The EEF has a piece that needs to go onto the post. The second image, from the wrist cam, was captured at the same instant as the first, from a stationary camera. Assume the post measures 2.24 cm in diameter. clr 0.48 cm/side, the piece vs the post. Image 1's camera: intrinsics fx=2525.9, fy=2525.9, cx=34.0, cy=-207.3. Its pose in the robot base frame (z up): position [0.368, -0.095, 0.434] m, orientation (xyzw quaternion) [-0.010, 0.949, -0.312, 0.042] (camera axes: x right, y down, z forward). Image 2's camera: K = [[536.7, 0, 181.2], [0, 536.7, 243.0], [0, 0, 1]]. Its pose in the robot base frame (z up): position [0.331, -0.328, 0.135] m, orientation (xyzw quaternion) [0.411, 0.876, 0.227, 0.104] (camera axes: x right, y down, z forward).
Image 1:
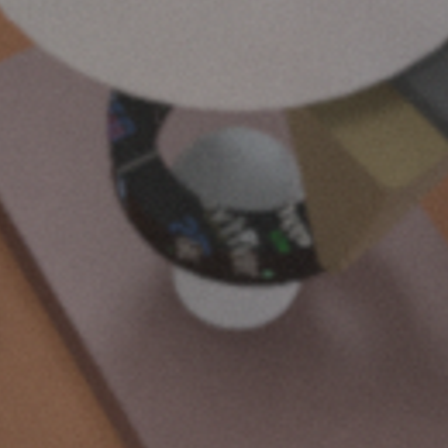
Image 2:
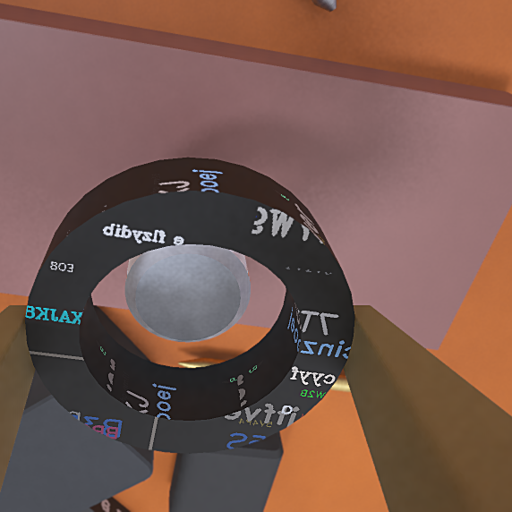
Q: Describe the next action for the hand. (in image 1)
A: It's lined up and straight, so slide it straight on.
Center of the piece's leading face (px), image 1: [252, 156]
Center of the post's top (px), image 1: [234, 181]
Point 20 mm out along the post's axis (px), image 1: [233, 122]
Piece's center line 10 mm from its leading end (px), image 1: [253, 127]
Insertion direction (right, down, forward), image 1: [0.07, 0.59, 0.80]
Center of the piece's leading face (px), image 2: [188, 293]
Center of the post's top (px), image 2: [187, 299]
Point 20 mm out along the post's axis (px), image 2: [190, 380]
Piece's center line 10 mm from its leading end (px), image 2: [189, 331]
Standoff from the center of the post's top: 3.9 mm
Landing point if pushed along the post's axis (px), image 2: [188, 280]
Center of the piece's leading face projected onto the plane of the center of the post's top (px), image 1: [252, 168]
